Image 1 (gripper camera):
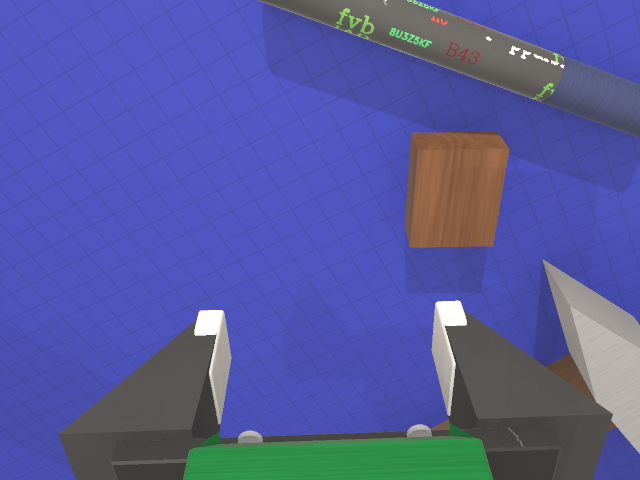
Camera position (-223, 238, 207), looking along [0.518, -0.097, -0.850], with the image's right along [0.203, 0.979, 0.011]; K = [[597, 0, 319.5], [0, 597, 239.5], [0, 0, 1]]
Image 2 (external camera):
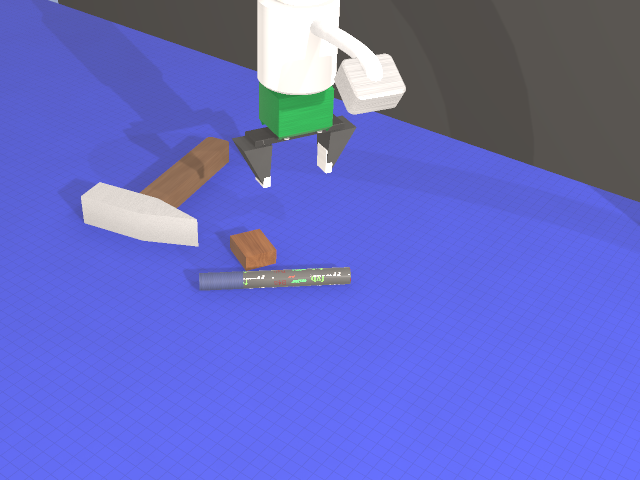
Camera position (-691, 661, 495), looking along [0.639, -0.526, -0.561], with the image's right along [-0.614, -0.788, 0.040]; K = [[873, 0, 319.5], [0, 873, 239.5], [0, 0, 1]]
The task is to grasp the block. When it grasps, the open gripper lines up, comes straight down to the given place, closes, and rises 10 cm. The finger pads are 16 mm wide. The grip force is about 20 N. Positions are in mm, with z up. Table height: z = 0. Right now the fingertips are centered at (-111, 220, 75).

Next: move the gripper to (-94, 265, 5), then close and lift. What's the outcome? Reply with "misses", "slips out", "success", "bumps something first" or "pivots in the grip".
success

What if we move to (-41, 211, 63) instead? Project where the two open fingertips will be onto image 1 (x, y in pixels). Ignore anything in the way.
(263, 462) and (424, 456)

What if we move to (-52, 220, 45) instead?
(281, 398) and (435, 392)

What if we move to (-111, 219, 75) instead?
(226, 334) and (431, 327)

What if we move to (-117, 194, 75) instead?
(134, 335) and (339, 327)
